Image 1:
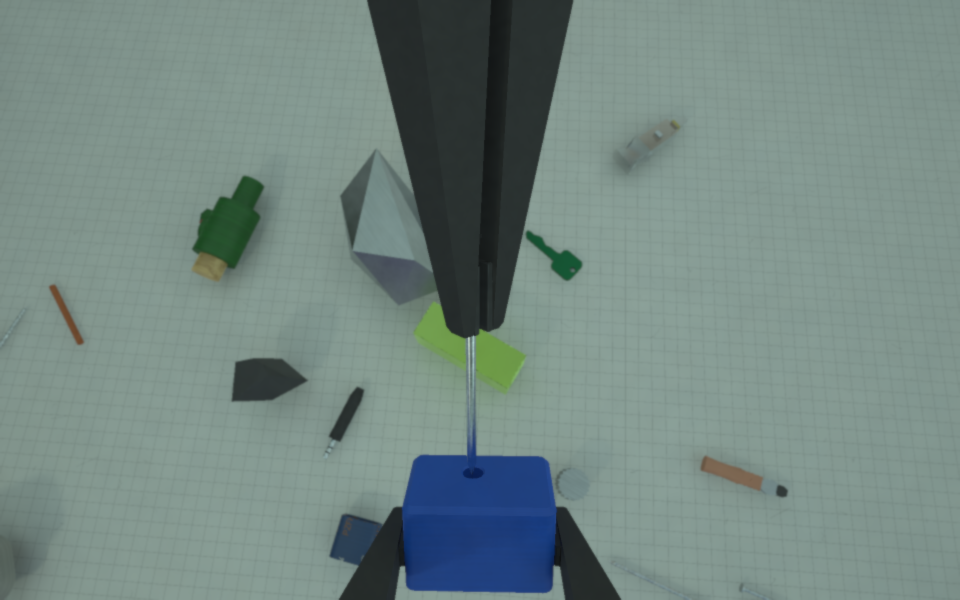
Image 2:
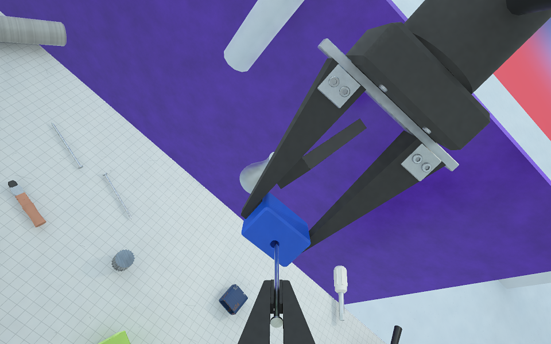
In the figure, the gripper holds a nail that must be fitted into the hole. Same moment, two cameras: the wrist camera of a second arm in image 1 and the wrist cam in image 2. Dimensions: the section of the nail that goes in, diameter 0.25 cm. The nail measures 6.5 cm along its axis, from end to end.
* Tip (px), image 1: (471,474)
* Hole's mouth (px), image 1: (473,471)
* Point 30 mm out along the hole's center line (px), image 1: (472,369)
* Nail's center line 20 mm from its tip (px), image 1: (471,406)
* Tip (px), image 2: (276,243)
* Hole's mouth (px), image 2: (274,244)
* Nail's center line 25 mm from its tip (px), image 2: (276,267)
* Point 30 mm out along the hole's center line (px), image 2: (274,274)
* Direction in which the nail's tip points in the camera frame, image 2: [0.00, -0.33, 0.94]
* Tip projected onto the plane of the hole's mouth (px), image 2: (276,243)
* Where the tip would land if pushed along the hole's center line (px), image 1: (471,474)

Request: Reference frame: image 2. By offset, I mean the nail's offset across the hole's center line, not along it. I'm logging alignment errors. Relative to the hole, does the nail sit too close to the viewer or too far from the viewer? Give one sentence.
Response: It sits too close to the viewer.

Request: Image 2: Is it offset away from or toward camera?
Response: Toward

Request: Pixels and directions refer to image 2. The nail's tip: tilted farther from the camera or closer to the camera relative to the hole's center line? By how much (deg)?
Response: 0 degrees

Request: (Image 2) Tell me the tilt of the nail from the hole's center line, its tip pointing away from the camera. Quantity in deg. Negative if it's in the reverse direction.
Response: 0

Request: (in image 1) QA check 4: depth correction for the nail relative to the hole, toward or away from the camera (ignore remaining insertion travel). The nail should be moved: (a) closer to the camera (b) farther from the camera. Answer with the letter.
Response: b
